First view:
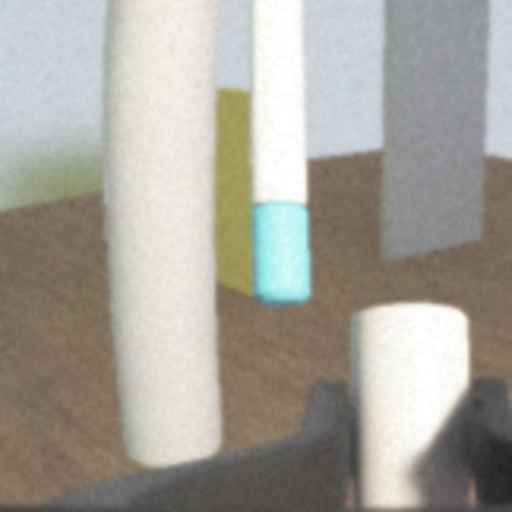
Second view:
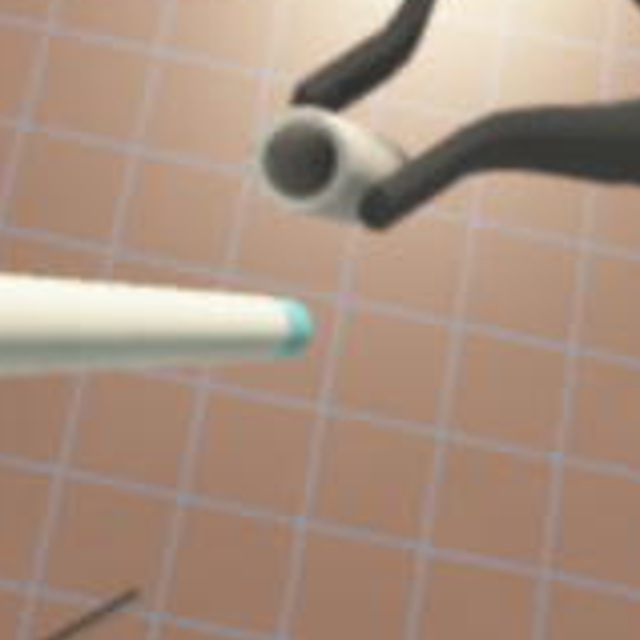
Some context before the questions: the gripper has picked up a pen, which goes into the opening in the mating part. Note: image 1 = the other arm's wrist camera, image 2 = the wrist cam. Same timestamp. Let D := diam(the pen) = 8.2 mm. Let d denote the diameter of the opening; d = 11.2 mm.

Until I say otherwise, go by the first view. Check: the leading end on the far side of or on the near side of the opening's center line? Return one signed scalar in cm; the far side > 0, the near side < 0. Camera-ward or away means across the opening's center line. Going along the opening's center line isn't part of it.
+1.65

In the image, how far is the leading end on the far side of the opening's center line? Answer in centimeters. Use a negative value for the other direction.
+1.65

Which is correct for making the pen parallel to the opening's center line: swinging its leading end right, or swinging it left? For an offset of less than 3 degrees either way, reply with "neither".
neither

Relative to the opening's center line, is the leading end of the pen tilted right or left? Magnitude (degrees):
right, 2.4 degrees

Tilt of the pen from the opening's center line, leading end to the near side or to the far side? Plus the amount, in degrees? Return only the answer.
far side, 2.9 degrees

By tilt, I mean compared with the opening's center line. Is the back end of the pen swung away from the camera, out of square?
No

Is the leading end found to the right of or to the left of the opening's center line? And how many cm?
left, 1.73 cm
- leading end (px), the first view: [281, 302]
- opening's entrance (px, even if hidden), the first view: [408, 317]
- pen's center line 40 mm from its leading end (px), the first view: [275, 55]
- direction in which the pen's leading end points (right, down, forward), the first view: [0.05, 0.99, -0.12]
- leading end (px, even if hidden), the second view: [283, 329]
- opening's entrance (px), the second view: [300, 160]
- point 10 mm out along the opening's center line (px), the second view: [279, 153]
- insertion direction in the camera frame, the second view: [0.35, 0.00, 0.94]
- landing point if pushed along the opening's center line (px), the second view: [296, 329]
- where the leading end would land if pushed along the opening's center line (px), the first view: [281, 343]

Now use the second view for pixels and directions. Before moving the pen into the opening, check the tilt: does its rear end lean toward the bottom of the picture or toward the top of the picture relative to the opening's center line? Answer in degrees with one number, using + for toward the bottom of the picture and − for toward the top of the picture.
-0.8
